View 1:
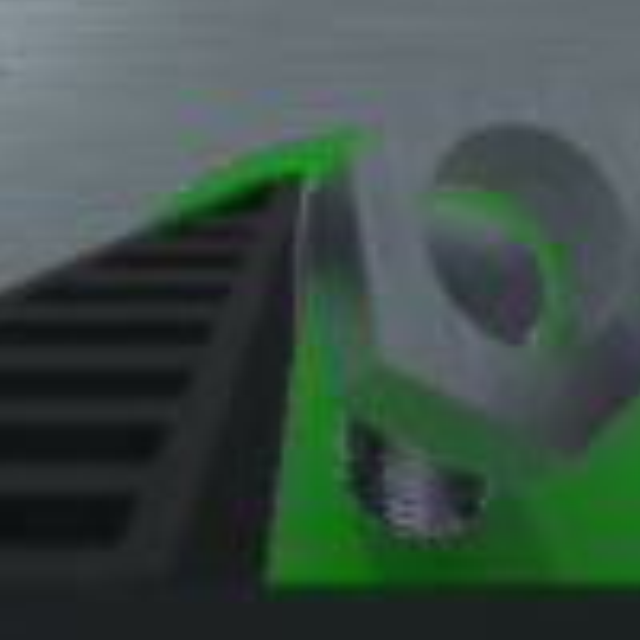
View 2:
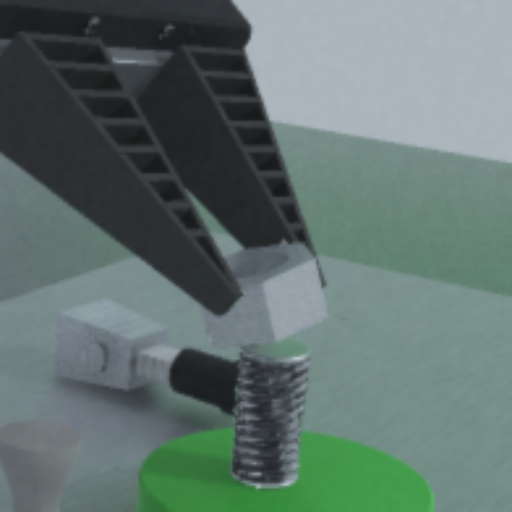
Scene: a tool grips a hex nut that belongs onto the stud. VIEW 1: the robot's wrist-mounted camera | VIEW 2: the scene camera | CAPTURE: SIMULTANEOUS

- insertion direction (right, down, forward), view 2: [-0.06, 0.94, 0.35]
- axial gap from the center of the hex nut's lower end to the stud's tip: 6 mm
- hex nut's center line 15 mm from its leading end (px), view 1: (521, 238)
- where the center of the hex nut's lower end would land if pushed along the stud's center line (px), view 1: (459, 316)
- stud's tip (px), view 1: (459, 281)
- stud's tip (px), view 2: (275, 347)
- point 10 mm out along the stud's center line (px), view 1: (473, 226)
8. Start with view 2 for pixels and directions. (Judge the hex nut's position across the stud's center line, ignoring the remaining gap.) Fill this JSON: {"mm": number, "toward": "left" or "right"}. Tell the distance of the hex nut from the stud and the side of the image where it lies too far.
{"mm": 3, "toward": "left"}
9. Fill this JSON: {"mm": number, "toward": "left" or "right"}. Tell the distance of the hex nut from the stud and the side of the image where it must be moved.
{"mm": 3, "toward": "right"}
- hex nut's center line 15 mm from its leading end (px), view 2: (253, 272)
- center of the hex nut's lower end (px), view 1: (467, 285)
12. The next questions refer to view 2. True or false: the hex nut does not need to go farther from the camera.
True
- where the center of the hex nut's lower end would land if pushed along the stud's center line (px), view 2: (263, 343)
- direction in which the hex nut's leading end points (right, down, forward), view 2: [0.24, 0.91, 0.33]
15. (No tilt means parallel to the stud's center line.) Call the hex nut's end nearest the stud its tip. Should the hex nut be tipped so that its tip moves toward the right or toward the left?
Its tip should move toward the left.
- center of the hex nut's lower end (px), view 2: (265, 323)
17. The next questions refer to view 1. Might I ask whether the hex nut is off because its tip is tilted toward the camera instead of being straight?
No
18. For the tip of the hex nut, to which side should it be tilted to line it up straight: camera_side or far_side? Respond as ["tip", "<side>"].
["tip", "camera_side"]
